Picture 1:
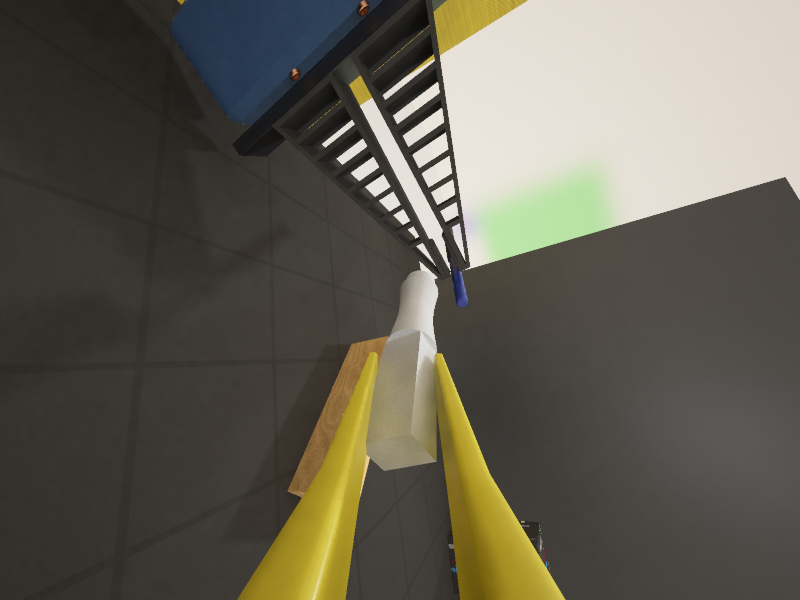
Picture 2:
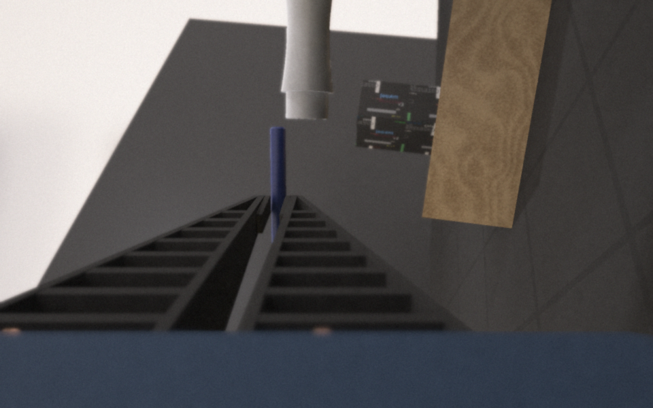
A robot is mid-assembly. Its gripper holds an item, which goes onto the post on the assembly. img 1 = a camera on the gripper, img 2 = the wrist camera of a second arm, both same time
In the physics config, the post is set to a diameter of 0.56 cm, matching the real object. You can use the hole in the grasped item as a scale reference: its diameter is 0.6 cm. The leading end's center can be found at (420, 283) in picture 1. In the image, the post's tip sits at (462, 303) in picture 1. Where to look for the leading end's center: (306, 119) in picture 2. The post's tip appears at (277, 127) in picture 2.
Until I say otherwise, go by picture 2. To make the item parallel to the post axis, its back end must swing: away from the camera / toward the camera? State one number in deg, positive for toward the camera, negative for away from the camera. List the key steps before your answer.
Leading end at (306, 119)
30 mm back along its center line: (308, 17)
If it were straight, that would be at (306, 20)
The difference has a component of 2.8 px toward the camera
At about 1.08 px/mm, that's 2.8 / 1.08 = 2.6 mm
Its back end leans asin(2.6 / 30) = 5° that way, so its leading end points away from the camera
Answer: -5

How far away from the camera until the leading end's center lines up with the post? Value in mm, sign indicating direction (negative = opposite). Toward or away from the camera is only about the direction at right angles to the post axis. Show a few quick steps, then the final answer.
Picture 2: leading end at (306, 119), post at (277, 127)
Picture 1: leading end at (420, 283), post at (462, 303)
Let g be the gap along the axis, d the offset away from picture 2's camera, and s the offset to the right in picture 2
s ≈ 9.8 mm
In picture 2 it looks 2.6 mm out along the axis: 1.0 g - 0.07 d = 2.6
In picture 1 it looks -12.4 mm out along the axis: 0.61 g + 0.74 d + 0.27 s = -12.4
Solving: g = 1.1 mm, d = -21.2 mm
Answer: 21.2

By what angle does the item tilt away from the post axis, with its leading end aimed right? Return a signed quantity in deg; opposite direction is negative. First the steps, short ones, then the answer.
Leading end at (306, 119)
30 mm back along its center line: (308, 17)
If it were straight, that would be at (306, 20)
The difference has a component of 1.8 px right
At about 3.28 px/mm, that's 1.8 / 3.28 = 0.5 mm
Its back end leans asin(0.5 / 30) = 1° that way, so its leading end points left
Answer: -1
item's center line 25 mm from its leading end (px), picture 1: (415, 315)
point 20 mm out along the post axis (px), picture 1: (468, 332)
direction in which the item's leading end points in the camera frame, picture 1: [0.13, -0.54, 0.83]
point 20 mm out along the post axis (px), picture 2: (277, 70)
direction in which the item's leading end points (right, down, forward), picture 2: [-0.02, 0.98, 0.19]
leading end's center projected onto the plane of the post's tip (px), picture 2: (306, 122)
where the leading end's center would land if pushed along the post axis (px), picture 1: (420, 282)

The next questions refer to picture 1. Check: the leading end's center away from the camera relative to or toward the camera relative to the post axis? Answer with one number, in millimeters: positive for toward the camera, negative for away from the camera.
14.5
